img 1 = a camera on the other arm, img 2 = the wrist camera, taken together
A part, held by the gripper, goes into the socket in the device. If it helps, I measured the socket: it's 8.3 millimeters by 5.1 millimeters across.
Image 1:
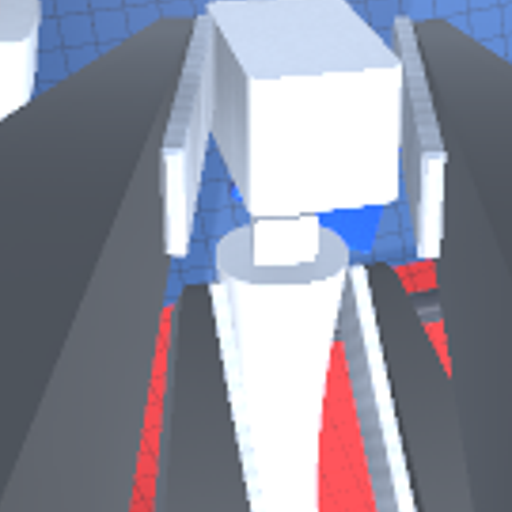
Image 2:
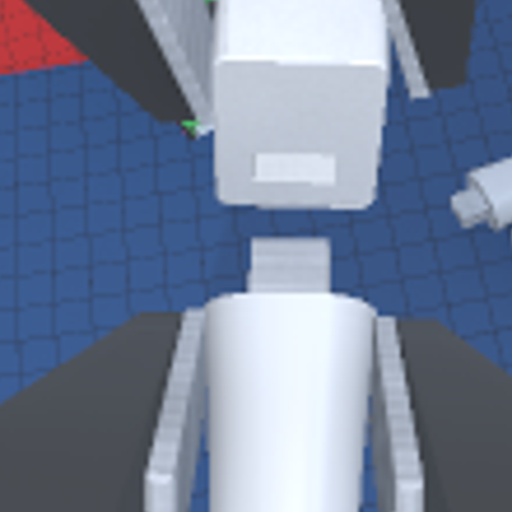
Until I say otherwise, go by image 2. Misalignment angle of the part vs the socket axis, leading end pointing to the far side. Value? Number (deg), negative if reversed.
-9
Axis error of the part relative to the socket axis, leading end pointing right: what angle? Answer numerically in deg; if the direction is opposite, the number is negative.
0
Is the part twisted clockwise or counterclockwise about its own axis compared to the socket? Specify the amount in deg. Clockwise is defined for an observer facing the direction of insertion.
Counterclockwise, 4°
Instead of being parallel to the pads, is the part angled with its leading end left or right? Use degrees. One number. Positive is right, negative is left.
0
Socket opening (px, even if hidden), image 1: (284,143)
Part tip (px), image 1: (284,210)
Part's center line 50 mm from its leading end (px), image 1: (272,469)
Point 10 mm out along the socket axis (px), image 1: (284,215)
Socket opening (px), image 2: (293,168)
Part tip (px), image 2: (291,247)
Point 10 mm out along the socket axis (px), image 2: (291,253)
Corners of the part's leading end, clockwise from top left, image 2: (251,238), (328,239), (330,255), (255,254)
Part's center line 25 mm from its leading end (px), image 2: (284,499)
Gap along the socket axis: 9.3 mm
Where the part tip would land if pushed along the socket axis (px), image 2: (293,168)
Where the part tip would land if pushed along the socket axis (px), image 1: (284,143)
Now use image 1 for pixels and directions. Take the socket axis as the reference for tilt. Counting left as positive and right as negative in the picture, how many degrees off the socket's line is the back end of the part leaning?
2°
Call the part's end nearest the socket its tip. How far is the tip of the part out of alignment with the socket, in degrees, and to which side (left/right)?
2 degrees, right
